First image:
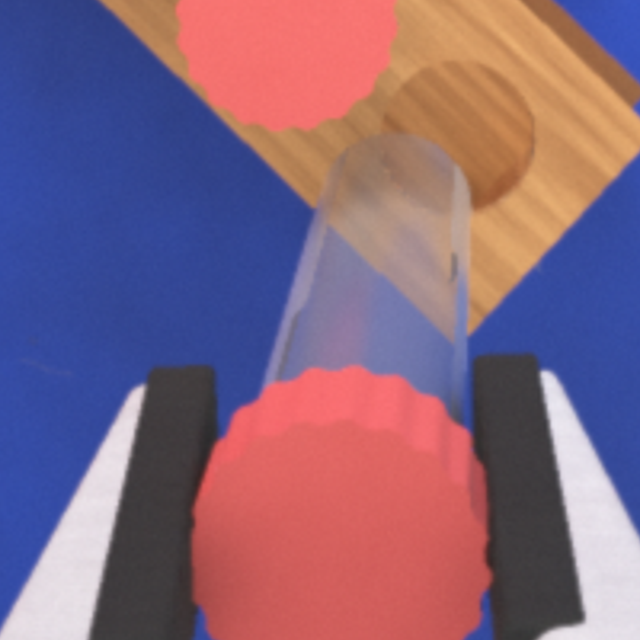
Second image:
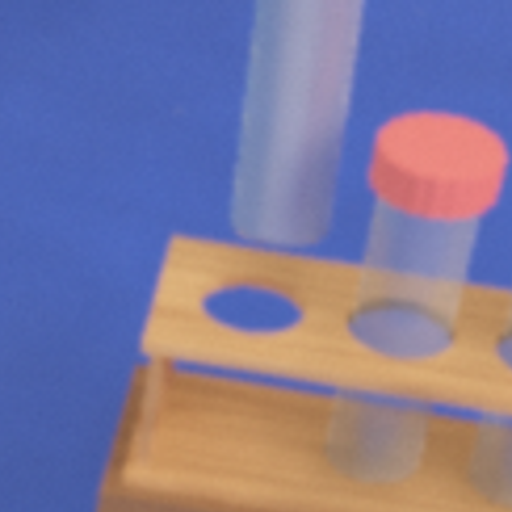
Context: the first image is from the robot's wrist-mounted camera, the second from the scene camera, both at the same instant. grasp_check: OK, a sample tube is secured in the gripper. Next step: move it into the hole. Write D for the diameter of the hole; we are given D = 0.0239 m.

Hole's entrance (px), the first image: (457, 138)
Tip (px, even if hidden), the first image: (396, 202)
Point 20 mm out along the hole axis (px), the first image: (468, 167)
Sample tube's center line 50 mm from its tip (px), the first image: (364, 395)
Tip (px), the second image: (279, 230)
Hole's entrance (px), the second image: (253, 303)
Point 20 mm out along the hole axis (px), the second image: (267, 221)
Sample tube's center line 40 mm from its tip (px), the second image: (304, 41)
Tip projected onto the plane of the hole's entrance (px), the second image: (270, 278)
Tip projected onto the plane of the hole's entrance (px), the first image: (394, 183)
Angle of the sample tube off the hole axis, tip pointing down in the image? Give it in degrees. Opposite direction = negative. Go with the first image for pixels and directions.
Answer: -10
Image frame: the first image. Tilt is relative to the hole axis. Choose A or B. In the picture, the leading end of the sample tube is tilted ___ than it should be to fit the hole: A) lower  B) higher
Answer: B
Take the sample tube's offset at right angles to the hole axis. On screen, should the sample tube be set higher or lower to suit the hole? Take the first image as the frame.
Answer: higher
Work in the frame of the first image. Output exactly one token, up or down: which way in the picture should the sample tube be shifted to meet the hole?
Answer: up
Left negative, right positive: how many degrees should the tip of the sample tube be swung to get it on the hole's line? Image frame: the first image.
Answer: -5°
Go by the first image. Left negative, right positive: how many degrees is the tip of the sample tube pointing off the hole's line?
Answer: 5°
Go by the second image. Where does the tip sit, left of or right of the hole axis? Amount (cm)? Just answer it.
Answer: Right, 0.28 cm
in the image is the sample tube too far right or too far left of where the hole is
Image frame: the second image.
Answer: too far right
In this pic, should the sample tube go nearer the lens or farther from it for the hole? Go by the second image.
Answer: Nearer
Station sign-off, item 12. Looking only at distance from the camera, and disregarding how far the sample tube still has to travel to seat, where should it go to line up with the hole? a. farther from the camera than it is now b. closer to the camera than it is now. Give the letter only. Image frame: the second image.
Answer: b
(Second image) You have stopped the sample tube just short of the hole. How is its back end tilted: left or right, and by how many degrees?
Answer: Left, 3°
